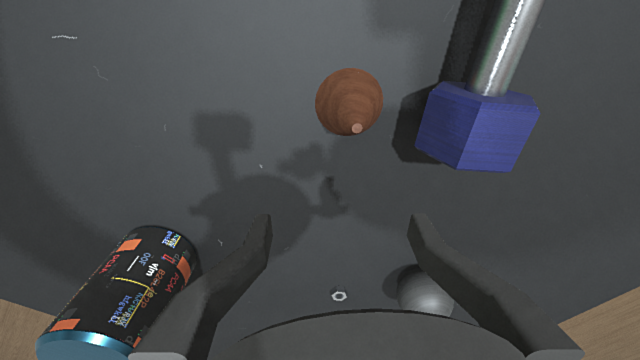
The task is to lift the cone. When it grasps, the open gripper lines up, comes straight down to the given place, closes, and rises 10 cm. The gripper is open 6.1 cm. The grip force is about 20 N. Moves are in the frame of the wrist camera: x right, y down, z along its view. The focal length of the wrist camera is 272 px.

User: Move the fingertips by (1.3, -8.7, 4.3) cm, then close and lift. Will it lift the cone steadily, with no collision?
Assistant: No.

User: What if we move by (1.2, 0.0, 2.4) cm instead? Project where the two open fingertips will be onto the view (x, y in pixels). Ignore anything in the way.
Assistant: (303, 218) and (417, 218)

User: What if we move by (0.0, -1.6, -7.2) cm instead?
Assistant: (201, 206) and (536, 205)
